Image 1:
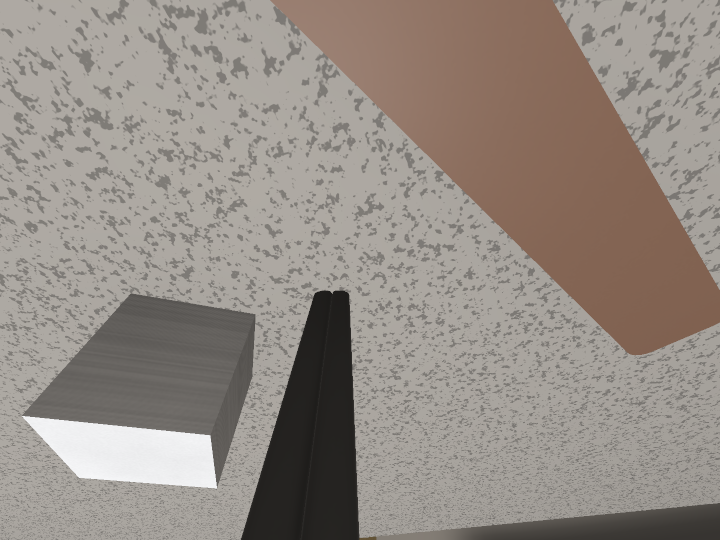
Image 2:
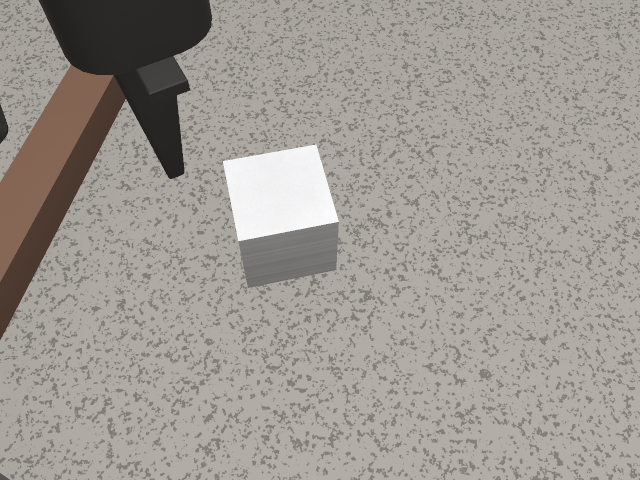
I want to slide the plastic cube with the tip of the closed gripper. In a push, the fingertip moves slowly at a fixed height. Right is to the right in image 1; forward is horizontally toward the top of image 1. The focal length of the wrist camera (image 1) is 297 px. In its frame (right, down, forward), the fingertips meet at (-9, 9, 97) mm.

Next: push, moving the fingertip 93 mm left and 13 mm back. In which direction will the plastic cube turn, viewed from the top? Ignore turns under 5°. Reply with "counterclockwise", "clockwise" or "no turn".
counterclockwise

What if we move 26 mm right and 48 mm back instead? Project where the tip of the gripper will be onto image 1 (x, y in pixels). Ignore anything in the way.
(398, 379)

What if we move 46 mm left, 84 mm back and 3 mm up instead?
(249, 426)

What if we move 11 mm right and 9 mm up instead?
(365, 320)
